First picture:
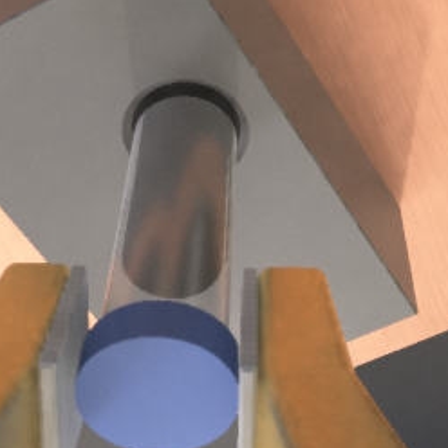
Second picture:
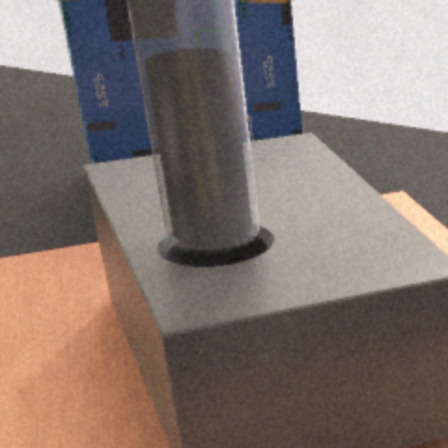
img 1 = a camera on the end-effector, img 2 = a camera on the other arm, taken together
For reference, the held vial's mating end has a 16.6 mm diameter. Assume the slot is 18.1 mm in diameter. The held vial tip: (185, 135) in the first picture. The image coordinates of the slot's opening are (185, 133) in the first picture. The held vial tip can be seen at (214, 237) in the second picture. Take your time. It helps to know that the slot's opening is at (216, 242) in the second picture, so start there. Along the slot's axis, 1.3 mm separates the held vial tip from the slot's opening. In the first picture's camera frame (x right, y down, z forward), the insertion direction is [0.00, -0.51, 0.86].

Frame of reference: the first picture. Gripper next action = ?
It's lined up and straight, so push it straight in.
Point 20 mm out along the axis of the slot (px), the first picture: (177, 207)
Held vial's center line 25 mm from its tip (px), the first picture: (175, 233)
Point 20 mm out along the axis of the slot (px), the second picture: (200, 133)
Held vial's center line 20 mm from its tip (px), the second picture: (198, 126)
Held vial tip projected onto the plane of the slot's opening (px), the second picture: (215, 243)
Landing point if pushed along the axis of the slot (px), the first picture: (186, 131)
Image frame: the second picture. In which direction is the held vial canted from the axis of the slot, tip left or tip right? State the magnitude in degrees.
0.1 degrees left
